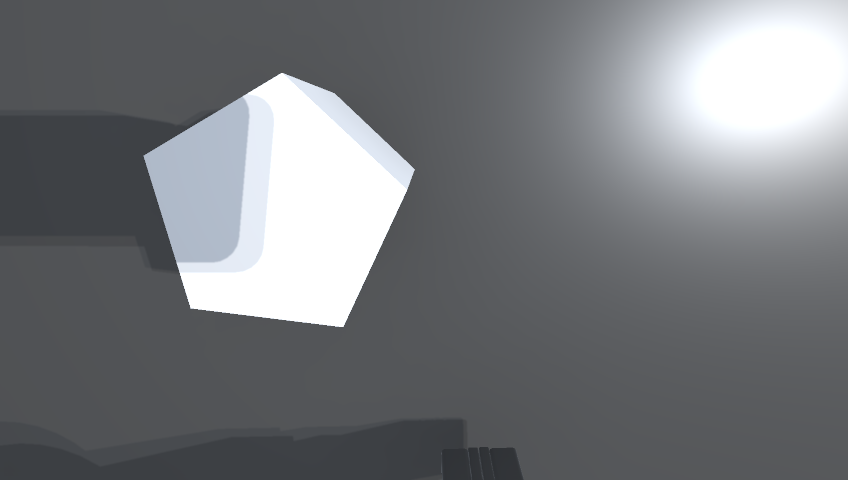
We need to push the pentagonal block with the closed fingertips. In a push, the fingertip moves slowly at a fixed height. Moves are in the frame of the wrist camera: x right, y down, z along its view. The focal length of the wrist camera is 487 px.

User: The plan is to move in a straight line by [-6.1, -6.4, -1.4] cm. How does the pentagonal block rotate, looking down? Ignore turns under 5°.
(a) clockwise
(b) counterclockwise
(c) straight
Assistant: a

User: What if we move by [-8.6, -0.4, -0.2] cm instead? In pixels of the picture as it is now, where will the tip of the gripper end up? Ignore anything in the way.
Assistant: [135, 462]
